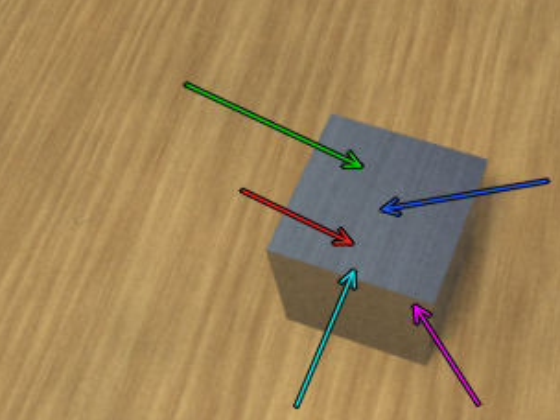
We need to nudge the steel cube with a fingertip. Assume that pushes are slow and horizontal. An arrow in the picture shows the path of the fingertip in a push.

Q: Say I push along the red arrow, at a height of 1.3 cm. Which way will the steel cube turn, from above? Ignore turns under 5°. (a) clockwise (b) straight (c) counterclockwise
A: b
